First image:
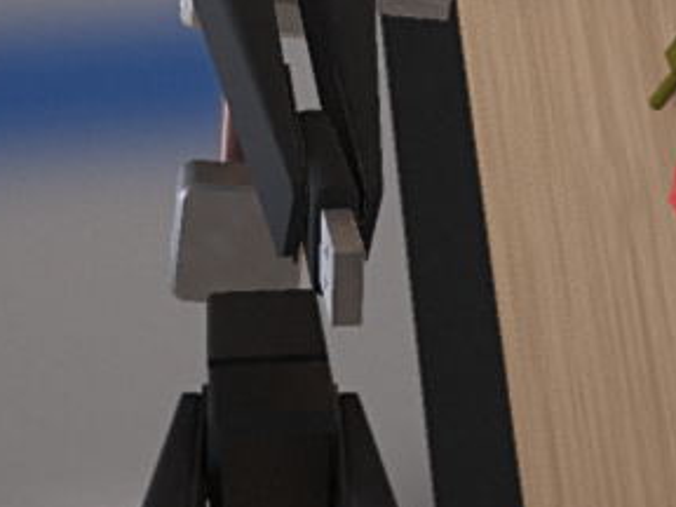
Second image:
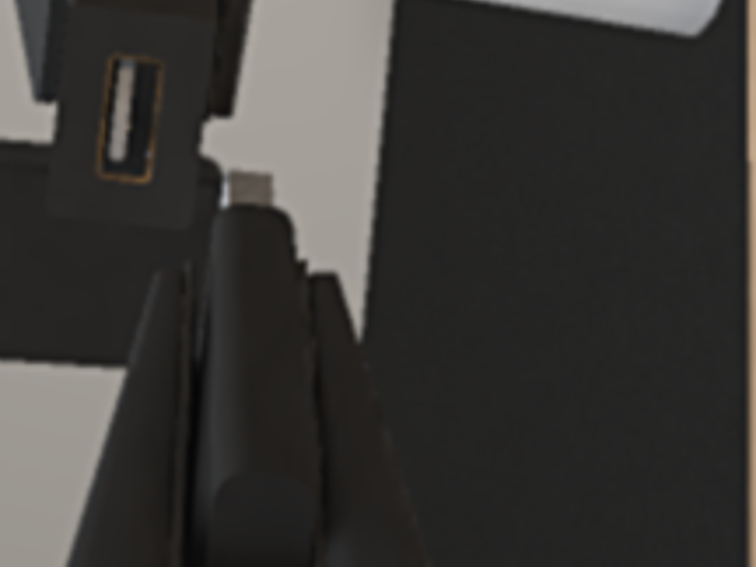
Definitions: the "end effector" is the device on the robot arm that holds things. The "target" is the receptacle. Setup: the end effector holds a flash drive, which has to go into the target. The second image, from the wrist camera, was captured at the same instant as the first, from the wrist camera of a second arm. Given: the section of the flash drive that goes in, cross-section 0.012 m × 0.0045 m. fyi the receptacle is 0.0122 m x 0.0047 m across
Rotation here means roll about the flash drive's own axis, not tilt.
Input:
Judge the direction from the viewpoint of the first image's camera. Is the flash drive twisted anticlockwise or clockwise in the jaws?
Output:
Anticlockwise
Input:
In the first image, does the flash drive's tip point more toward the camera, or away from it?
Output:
Toward
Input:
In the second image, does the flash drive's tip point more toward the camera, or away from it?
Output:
Away
